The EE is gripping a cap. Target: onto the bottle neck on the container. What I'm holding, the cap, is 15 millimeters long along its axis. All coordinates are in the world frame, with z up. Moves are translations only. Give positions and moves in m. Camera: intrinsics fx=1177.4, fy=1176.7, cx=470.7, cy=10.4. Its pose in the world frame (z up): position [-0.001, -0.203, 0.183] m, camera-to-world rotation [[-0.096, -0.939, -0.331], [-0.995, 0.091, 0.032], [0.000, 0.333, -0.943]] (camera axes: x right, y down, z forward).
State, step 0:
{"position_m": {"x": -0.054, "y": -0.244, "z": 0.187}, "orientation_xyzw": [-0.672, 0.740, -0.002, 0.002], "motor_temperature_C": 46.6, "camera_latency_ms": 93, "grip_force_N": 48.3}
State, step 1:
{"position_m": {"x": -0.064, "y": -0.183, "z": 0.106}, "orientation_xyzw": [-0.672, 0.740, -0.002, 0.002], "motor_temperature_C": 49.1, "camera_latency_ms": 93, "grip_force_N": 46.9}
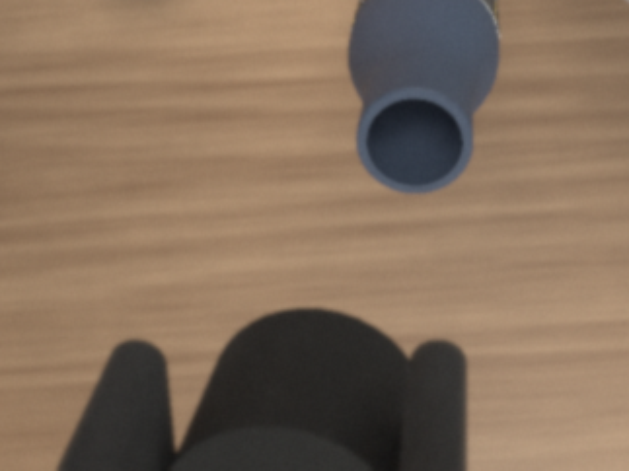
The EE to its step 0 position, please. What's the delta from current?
{"x": 0.010, "y": -0.061, "z": 0.081}
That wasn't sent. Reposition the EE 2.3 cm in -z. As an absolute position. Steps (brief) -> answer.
Now at {"x": -0.064, "y": -0.183, "z": 0.106}
Move by {"x": 0.000, "y": 0.000, "z": -0.023}
x: -0.064 + 0.000 = -0.064
y: -0.183 + 0.000 = -0.183
z: 0.106 - 0.023 = 0.083
Answer: {"x": -0.064, "y": -0.183, "z": 0.083}
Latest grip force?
46.9 N
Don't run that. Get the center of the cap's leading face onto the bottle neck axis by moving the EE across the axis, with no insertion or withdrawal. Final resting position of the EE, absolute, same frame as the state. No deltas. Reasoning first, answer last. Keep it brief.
Now at {"x": -0.064, "y": -0.183, "z": 0.106}
Move by {"x": 0.008, "y": -0.008, "z": 0.000}
x: -0.064 + 0.008 = -0.056
y: -0.183 - 0.008 = -0.191
z: 0.106 + 0.000 = 0.106
Answer: {"x": -0.056, "y": -0.191, "z": 0.106}
